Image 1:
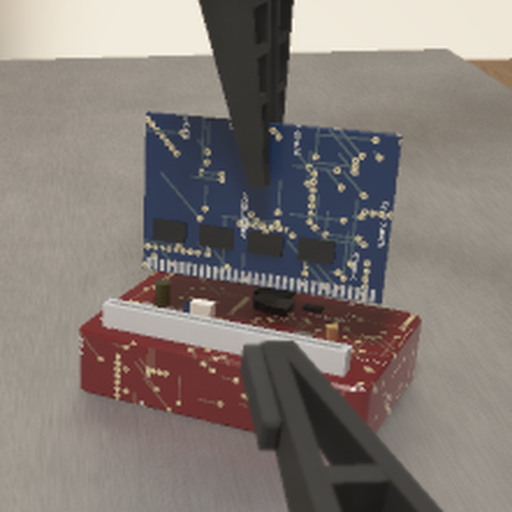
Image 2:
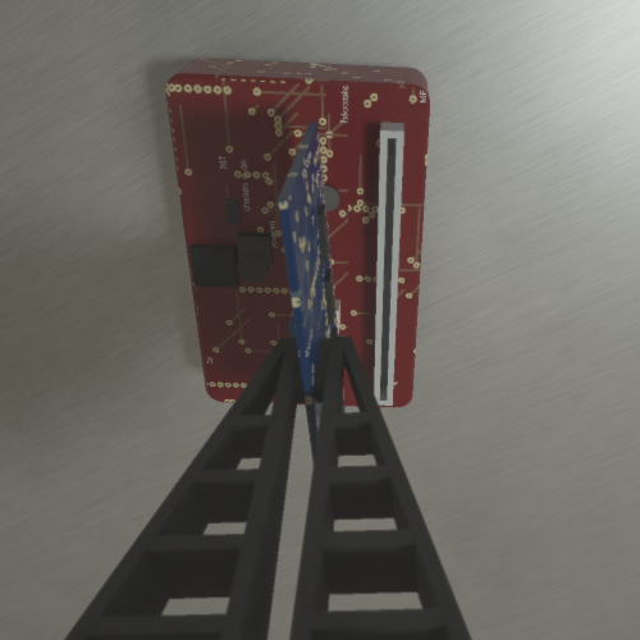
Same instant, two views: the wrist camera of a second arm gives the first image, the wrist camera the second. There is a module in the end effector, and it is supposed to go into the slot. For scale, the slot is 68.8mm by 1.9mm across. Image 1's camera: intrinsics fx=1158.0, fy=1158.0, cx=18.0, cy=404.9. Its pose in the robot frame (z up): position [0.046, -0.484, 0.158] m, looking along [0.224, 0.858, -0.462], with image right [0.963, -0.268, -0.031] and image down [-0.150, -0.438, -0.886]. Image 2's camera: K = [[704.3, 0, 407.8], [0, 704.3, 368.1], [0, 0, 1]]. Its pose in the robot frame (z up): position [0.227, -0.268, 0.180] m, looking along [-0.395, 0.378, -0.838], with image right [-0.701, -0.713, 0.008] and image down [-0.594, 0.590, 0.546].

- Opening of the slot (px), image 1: x=221, y=323

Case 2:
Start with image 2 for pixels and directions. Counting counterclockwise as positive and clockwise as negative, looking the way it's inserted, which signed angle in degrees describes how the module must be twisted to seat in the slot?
-4°
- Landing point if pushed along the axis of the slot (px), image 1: x=255, y=310
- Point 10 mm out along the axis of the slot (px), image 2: x=386, y=303
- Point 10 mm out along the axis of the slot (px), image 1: x=223, y=290

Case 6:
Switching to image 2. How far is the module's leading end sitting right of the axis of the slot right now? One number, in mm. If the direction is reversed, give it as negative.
-13.5

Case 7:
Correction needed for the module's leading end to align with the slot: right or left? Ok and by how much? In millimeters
Right, 13.5 mm
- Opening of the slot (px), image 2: x=387, y=284
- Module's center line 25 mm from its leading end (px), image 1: x=263, y=199
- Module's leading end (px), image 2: x=329, y=277

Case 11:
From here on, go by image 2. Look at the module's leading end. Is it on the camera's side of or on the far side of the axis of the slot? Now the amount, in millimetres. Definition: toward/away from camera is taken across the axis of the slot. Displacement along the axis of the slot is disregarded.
Camera's side, 3.7 mm

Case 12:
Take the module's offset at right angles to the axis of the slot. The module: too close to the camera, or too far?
Too close
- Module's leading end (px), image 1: x=257, y=285
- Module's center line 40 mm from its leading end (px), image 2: x=311, y=375
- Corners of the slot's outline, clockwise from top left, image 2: x=387, y=143, x=396, y=143, x=387, y=397, x=379, y=397
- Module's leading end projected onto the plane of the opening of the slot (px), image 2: x=332, y=263

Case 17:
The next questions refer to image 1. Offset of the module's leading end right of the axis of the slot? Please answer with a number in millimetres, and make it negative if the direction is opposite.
+9.2
